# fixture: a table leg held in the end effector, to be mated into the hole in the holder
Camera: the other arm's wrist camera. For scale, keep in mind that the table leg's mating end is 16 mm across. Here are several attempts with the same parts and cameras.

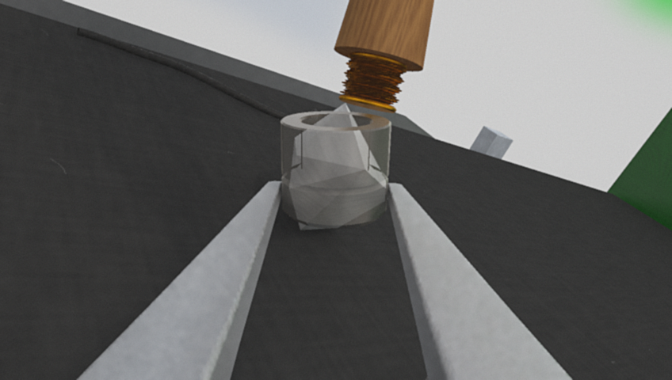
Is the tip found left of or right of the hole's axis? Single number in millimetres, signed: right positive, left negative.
7.7
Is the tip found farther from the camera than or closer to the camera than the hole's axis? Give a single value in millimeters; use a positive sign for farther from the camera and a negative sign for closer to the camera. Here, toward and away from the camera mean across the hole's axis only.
8.1
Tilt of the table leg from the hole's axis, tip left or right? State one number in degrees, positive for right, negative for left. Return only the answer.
-12
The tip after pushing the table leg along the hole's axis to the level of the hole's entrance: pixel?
[366, 115]

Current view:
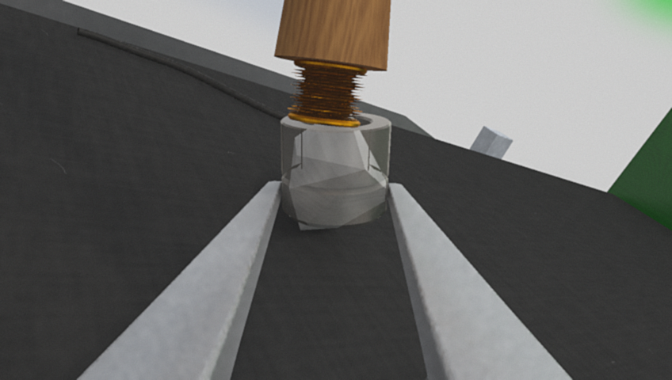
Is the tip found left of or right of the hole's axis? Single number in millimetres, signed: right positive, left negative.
-2.8
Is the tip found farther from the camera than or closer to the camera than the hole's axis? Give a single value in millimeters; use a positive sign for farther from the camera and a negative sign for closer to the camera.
-16.0
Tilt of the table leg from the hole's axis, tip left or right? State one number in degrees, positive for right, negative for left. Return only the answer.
-6
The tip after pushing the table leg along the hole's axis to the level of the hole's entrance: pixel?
[323, 133]

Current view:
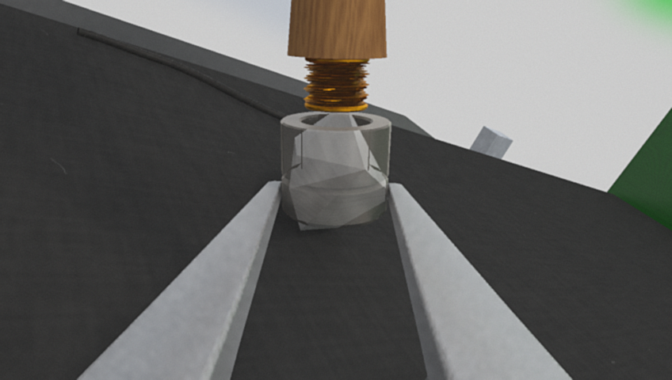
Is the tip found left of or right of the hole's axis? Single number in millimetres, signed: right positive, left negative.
0.0
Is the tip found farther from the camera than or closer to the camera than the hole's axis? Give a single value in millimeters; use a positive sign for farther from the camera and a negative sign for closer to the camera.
0.0
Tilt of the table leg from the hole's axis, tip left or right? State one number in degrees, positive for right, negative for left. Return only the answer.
0
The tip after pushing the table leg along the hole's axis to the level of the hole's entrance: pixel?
[335, 120]
